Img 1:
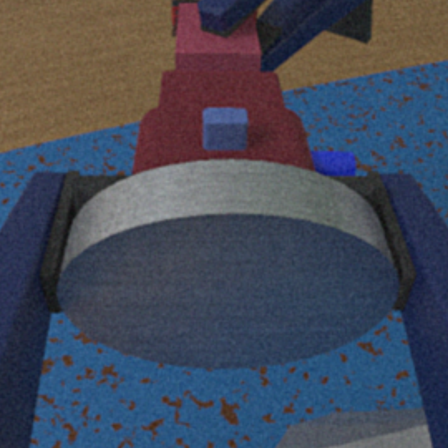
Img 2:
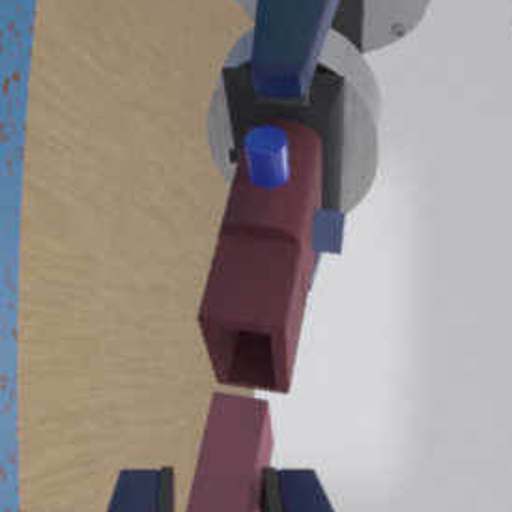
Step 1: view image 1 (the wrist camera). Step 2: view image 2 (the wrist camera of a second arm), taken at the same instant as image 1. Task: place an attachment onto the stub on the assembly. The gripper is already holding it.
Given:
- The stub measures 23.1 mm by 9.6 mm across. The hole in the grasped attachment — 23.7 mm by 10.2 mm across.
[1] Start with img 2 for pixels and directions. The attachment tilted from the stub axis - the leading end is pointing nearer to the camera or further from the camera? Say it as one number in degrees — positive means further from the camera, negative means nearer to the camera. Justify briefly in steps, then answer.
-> Leading end at (247, 359)
50 mm back along its center line: (289, 165)
If it were straight, that would be at (287, 165)
The difference has a component of 0.2 px further from the camera
At about 2.85 px/mm, that's 0.2 / 2.85 = 0.1 mm
Its back end leans asin(0.1 / 50) = 0° that way
Answer: 0
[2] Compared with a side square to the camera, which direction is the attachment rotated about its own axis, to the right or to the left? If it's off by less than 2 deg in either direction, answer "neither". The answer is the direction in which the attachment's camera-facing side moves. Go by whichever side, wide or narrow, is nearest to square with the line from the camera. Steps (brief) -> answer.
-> Across its leading end, its midline runs from (207, 353) to (287, 365)
Square to the camera, that would run from (206, 350) to (287, 368)
So it's rolled about 10° to the left
Answer: Left
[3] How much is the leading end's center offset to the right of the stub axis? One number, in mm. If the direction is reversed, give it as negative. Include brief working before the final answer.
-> Leading end at (247, 359), stub at (246, 419)
Gap along the axis ≈ 12.0 mm
Pushed straight on, it lands at (234, 417)
Its miss has a component of 11.9 px to the left
Scale that way ≈ 5.43 px/mm
Offset = 11.9 / 5.43 = 2.2 mm
Answer: -2.2
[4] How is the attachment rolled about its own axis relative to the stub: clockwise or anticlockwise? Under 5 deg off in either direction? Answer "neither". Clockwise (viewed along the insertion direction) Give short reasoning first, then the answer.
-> Across its leading end, its midline runs from (207, 353) to (287, 365)
Matched to the stub, that would run from (207, 353) to (287, 365)
So it's rolled about 0°
Answer: neither
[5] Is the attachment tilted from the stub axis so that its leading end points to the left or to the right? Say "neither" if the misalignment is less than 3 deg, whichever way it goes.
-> neither
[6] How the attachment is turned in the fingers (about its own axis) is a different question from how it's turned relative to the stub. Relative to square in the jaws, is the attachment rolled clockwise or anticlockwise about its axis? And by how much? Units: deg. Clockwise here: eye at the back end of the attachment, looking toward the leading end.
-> 0 deg
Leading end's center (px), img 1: (219, 97)
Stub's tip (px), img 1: (217, 68)
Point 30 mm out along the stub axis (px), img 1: (221, 128)
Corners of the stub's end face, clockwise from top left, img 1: (175, 52), (261, 53), (258, 84), (175, 84)
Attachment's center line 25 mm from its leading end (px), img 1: (222, 153)
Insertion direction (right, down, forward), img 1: [-0.02, -0.60, 0.80]
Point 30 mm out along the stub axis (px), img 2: (274, 282)
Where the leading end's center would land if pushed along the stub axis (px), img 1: (218, 76)
